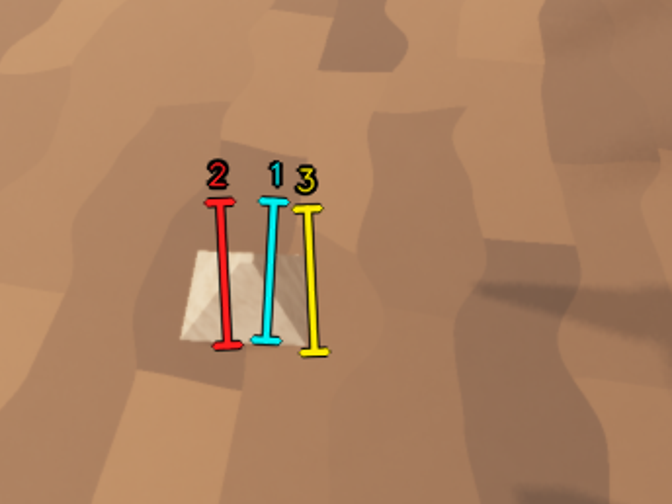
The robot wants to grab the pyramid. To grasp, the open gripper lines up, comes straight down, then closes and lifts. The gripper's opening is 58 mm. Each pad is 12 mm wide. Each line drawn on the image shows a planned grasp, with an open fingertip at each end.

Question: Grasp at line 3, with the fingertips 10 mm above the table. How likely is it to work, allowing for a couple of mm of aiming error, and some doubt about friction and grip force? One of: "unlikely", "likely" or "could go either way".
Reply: unlikely
